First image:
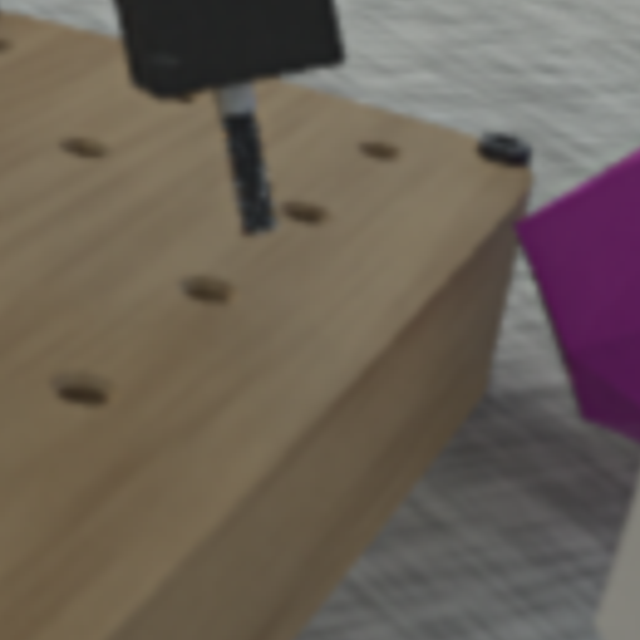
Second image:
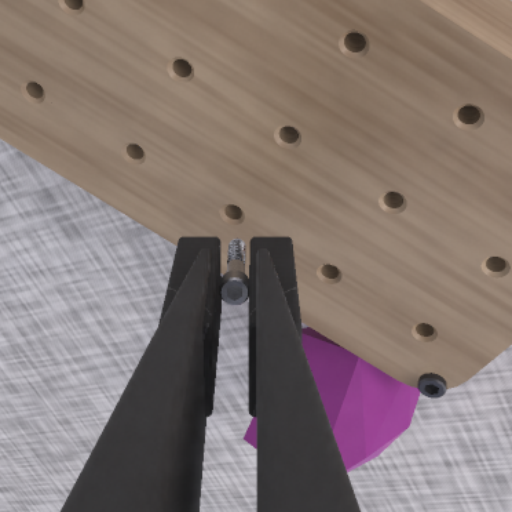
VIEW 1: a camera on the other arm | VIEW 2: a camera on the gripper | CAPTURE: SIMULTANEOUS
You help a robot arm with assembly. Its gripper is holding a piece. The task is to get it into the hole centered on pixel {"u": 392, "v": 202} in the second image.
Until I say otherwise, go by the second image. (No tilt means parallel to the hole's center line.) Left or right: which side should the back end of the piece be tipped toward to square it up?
Left

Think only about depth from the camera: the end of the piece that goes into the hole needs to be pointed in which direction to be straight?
Toward the camera

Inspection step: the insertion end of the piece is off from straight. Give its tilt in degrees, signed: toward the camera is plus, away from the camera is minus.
-21°

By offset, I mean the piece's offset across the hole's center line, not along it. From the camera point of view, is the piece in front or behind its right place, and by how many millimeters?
Behind, 22.2 mm

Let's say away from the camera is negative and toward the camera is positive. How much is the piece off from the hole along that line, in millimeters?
-22.2 mm

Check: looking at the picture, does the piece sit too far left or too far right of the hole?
Too far left
